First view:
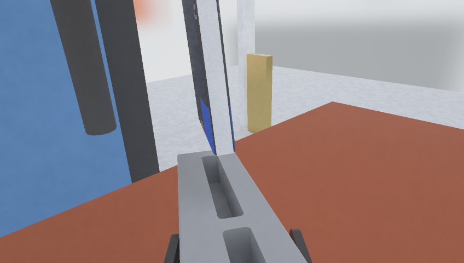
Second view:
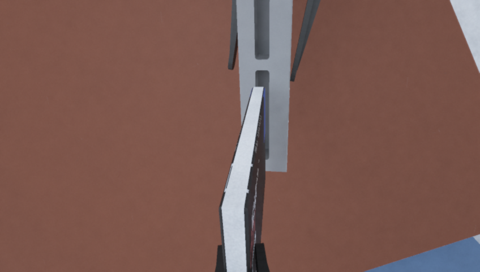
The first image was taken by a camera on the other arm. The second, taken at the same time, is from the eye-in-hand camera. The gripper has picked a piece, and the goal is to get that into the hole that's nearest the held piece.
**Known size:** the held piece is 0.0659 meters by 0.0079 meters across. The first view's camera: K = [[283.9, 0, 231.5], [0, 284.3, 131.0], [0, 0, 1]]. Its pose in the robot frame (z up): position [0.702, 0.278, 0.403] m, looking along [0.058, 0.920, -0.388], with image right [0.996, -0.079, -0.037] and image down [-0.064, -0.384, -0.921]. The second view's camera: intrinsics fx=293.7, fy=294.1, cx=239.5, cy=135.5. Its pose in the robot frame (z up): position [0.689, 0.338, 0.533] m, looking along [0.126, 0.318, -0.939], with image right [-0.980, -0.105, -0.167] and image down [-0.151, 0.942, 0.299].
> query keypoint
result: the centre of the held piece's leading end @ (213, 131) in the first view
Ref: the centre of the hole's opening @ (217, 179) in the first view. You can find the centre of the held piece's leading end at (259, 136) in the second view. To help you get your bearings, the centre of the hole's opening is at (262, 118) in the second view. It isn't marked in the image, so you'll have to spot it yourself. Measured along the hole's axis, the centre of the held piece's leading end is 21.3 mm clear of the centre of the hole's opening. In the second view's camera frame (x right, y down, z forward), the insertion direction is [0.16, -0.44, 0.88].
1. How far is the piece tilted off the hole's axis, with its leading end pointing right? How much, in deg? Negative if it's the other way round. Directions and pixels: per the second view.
-3

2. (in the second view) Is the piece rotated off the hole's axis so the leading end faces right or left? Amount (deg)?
3° left

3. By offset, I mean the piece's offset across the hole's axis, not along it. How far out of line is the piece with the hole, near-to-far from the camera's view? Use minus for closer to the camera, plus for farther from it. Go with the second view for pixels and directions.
+4.1 mm

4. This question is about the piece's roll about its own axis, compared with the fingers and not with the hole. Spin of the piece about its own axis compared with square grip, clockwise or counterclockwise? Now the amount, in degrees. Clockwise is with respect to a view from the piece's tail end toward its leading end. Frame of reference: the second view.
0°
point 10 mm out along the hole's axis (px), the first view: (215, 158)
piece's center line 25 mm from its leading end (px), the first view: (205, 75)
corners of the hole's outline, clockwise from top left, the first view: (201, 156), (217, 154), (244, 215), (218, 219)
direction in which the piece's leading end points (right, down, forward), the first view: [0.11, 0.96, 0.26]
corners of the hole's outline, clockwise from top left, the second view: (255, 70), (269, 70), (269, 159), (256, 159)
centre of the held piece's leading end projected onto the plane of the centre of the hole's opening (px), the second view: (262, 123)
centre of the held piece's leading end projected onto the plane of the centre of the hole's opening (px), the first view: (216, 175)

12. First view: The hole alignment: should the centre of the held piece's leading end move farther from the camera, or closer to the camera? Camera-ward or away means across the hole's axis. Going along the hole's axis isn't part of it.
closer

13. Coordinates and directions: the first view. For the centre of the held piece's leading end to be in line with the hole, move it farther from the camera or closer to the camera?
closer

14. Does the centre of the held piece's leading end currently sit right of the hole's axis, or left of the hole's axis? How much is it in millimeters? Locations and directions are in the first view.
0.3 mm left
